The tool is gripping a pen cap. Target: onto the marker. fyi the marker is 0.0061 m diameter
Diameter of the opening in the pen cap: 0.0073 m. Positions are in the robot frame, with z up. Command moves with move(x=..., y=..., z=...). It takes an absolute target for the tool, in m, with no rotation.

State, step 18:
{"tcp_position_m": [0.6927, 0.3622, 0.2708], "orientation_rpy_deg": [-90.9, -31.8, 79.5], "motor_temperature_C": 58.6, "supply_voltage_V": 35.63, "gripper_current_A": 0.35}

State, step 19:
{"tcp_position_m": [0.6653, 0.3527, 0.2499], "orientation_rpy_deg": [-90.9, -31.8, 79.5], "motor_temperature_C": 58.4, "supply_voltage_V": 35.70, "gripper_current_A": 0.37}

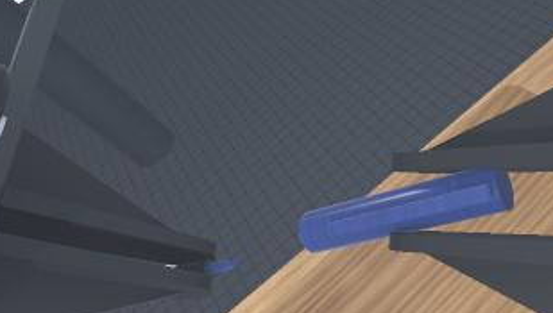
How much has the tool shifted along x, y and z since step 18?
[-0.0274, -0.0095, -0.0209]

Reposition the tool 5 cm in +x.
move(x=0.7153, y=0.3527, z=0.2499)
